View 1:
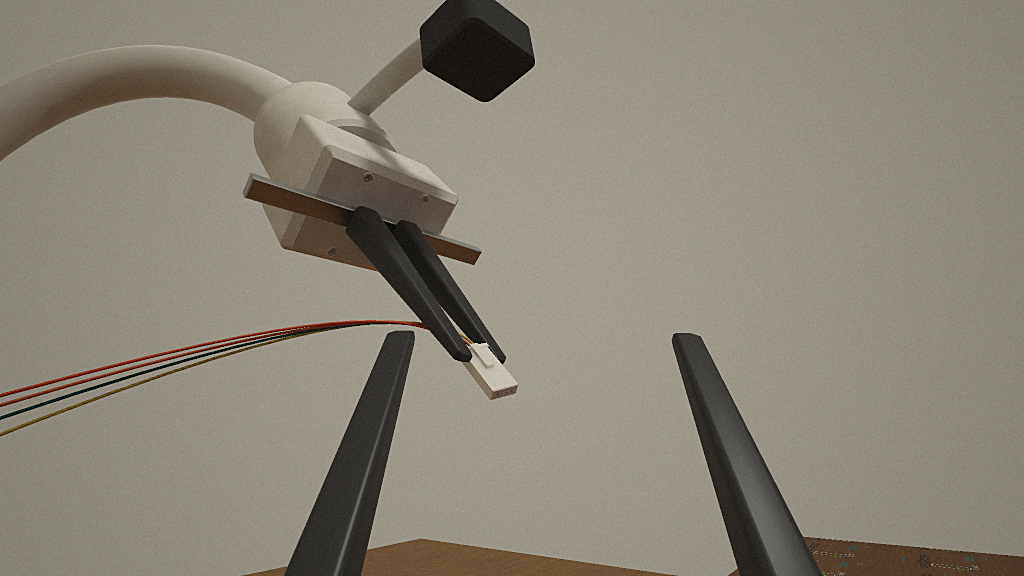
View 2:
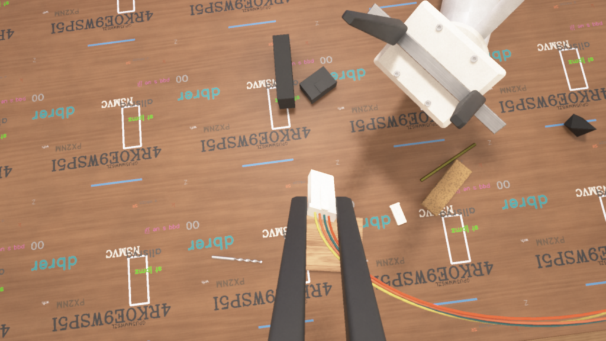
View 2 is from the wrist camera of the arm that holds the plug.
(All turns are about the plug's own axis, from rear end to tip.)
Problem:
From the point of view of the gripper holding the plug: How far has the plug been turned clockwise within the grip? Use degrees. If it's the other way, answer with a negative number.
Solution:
20
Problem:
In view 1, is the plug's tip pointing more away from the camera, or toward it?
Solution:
Toward
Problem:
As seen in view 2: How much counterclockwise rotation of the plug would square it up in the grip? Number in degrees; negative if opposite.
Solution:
20
